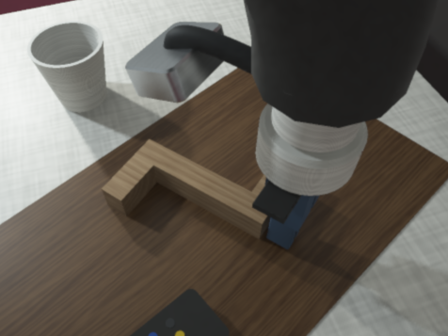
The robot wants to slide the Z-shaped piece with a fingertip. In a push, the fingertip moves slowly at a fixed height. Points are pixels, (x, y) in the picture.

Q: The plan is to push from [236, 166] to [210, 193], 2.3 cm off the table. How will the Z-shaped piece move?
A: It slides, and turns clockwise by about 10° (seen from above).
